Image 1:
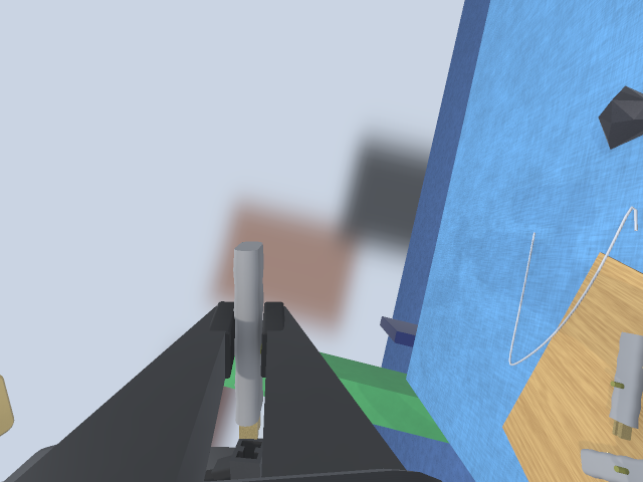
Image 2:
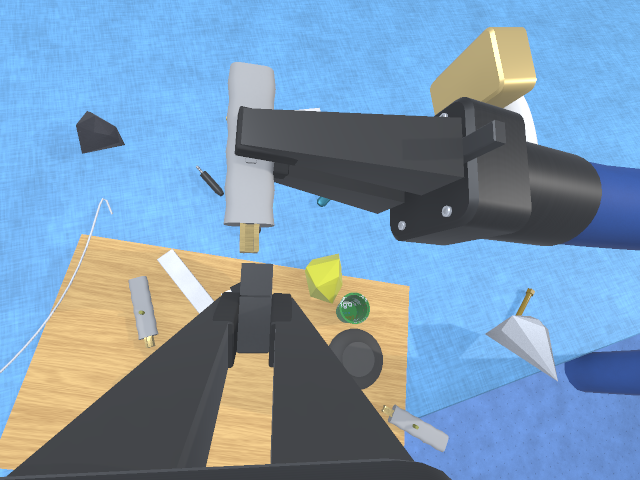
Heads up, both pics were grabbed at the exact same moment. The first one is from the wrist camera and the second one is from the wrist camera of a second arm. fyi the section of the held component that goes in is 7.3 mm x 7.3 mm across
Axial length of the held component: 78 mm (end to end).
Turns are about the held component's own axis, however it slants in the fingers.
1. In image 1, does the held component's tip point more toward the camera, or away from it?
Away

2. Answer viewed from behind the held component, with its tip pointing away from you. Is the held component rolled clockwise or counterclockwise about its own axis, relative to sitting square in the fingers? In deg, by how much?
Clockwise, 7°
